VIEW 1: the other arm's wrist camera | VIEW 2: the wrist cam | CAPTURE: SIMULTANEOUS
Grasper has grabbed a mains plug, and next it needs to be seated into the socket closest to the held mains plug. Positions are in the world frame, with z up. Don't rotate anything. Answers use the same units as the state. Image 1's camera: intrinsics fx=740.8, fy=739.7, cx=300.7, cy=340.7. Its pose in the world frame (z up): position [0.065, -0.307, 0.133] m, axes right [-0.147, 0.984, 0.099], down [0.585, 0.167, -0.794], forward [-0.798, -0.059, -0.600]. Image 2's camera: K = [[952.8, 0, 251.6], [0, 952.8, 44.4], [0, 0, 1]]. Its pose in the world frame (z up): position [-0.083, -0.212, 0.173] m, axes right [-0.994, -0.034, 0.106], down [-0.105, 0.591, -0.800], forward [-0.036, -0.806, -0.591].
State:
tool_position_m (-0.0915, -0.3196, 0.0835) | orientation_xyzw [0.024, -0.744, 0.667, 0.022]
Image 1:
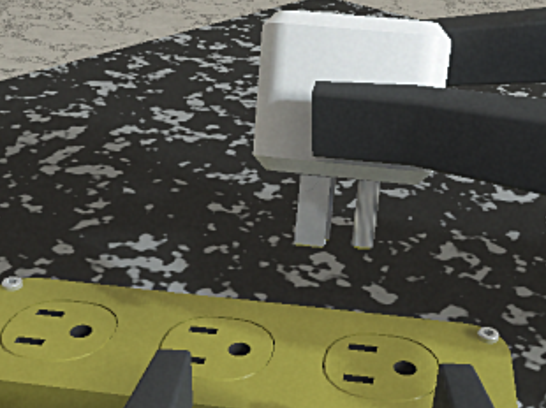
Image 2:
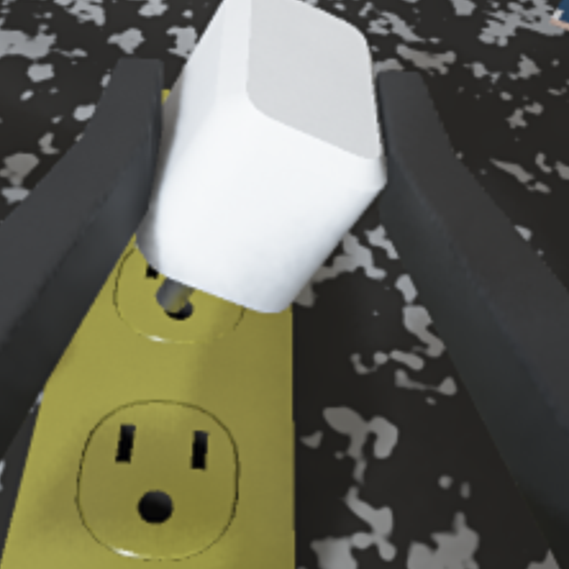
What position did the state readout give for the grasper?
(-0.0915, -0.3196, 0.0835)
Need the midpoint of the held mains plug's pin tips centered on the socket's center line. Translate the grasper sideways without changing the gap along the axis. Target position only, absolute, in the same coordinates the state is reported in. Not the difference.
(-0.0928, -0.3065, 0.0844)
